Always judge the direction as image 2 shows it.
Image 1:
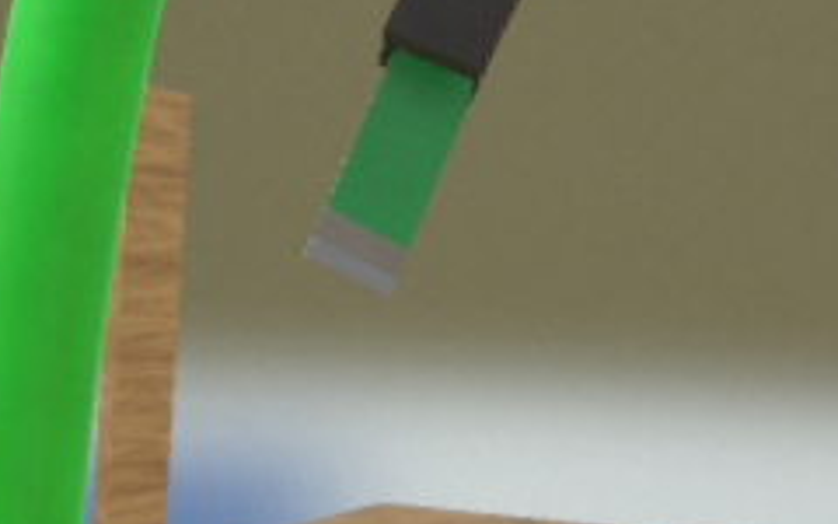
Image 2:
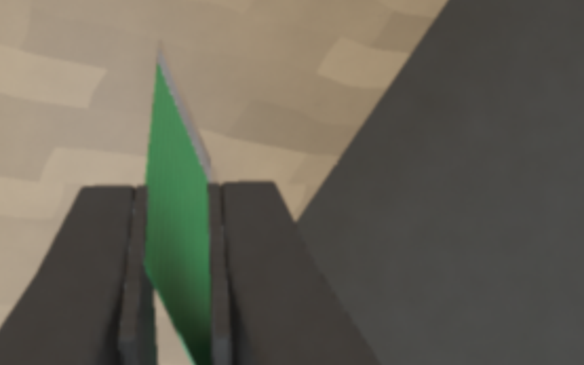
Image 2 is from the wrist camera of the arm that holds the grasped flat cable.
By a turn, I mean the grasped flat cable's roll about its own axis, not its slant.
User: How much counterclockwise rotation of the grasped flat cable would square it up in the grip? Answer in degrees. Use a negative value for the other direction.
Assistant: -20
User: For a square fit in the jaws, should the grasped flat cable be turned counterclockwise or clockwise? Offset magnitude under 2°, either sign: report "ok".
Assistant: clockwise
